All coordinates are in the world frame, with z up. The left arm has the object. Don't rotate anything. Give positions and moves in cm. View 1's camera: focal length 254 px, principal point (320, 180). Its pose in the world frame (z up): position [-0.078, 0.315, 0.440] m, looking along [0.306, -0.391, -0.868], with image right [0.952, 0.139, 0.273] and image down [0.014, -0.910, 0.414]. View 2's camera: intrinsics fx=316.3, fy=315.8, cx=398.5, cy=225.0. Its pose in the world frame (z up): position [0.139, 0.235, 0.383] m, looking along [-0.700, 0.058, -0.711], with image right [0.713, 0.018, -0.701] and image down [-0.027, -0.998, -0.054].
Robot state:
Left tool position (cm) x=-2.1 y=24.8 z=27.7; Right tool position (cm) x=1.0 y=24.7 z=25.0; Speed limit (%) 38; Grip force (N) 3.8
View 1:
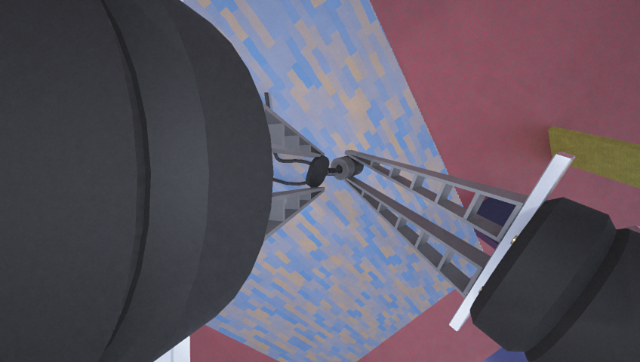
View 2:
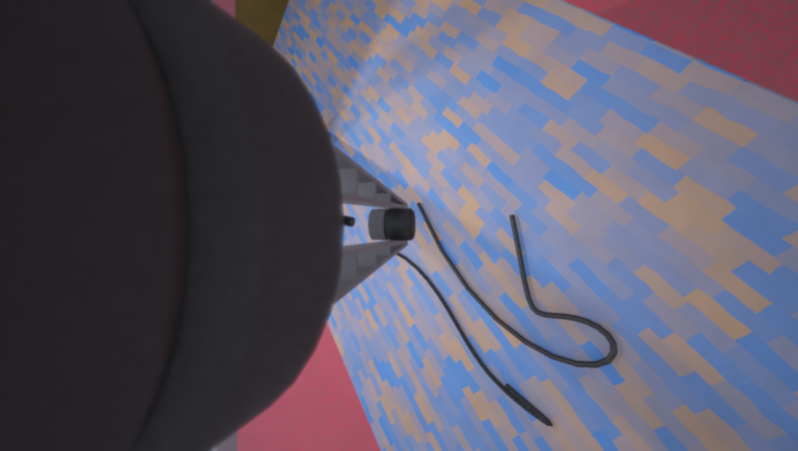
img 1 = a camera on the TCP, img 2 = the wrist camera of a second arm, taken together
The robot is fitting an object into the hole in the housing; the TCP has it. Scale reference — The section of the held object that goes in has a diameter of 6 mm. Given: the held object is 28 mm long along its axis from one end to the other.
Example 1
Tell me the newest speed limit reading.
38%
